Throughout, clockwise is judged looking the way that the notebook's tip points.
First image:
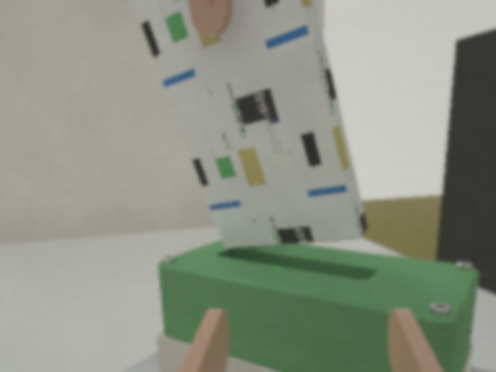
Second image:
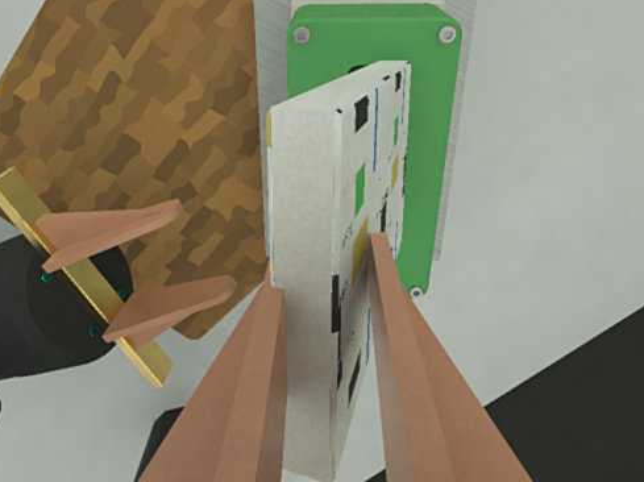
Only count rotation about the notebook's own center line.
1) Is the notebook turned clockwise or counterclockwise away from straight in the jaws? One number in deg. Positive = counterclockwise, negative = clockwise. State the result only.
-1
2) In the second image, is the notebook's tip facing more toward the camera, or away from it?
Away
